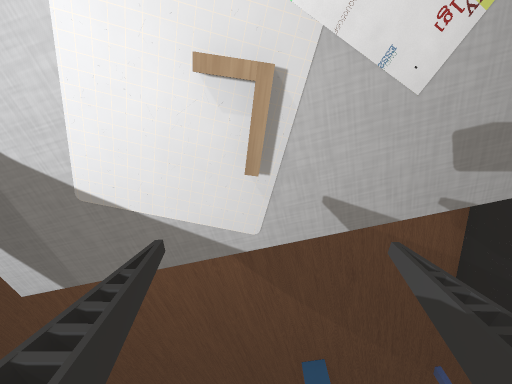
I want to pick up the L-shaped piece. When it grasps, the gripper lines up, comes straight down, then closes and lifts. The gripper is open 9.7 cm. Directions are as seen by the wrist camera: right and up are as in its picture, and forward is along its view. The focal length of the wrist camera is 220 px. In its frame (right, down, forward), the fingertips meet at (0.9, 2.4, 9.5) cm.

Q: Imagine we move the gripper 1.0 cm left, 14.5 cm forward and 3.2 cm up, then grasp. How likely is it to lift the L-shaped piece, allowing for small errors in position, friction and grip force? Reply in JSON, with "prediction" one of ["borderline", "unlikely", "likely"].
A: {"prediction": "unlikely"}
